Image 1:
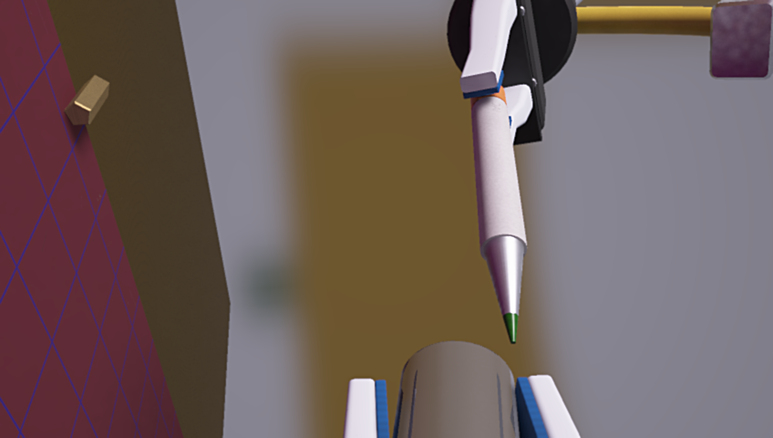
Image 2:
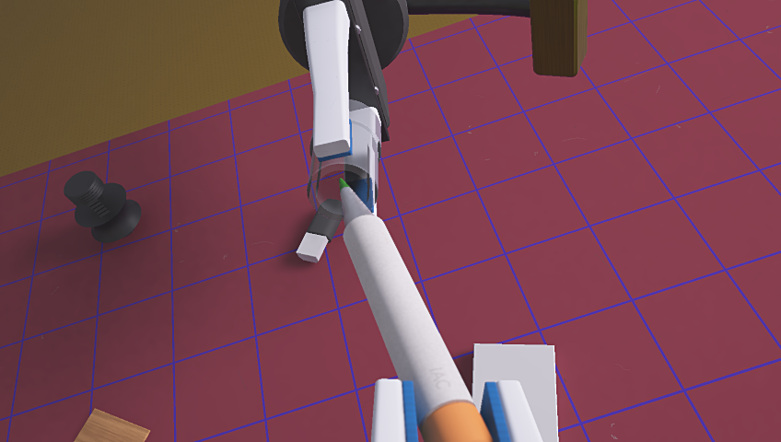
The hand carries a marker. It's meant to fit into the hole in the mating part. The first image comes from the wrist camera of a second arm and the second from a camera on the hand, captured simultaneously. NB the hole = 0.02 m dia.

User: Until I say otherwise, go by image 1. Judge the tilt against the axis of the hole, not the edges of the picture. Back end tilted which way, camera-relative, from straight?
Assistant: Toward the camera.
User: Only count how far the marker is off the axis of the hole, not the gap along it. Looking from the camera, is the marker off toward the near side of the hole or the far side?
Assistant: Near side
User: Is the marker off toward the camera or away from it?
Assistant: toward
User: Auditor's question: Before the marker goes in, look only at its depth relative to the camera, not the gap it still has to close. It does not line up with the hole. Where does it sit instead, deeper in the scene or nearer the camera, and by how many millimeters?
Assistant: Nearer the camera, 2.0 mm
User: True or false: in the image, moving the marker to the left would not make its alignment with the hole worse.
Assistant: True
